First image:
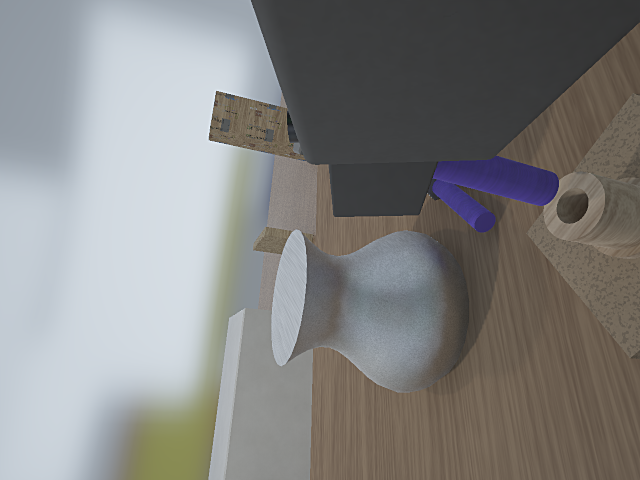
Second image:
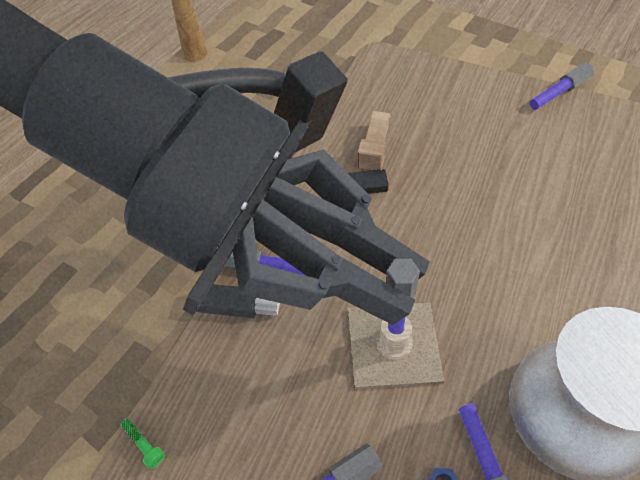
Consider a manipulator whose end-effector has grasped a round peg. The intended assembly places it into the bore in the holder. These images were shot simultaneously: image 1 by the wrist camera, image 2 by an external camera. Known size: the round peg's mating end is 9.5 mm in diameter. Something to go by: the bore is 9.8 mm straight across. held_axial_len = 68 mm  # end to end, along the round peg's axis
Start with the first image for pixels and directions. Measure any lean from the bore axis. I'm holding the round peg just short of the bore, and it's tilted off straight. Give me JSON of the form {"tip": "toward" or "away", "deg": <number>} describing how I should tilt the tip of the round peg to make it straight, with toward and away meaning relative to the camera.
{"tip": "away", "deg": 1.8}

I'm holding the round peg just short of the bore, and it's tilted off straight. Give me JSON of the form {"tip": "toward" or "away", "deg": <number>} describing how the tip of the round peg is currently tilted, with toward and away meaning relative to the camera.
{"tip": "toward", "deg": 1.8}

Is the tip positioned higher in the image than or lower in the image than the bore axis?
Higher

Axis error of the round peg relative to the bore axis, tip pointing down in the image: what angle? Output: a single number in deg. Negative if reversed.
1.7

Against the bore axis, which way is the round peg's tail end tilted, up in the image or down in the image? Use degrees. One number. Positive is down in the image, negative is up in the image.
-1.7

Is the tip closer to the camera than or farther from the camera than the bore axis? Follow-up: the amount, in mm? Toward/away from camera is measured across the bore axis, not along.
Farther, 2.9 mm

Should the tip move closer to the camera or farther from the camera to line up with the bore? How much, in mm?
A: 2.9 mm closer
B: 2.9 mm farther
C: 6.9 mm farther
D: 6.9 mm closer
A

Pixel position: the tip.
(544, 188)

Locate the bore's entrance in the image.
(571, 205)

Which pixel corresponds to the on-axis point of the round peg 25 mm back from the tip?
(465, 166)

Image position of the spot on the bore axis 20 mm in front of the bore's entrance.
(512, 192)

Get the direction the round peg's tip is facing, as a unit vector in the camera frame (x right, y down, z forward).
[0.94, 0.19, 0.27]

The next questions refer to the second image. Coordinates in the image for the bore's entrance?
(396, 327)

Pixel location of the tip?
(395, 327)

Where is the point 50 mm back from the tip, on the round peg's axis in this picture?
(401, 287)

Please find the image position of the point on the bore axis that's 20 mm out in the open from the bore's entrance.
(398, 311)

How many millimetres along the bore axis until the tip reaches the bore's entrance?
8.0 mm

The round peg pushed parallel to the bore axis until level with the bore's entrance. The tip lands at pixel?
(394, 333)

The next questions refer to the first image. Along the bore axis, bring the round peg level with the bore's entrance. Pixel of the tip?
(567, 194)
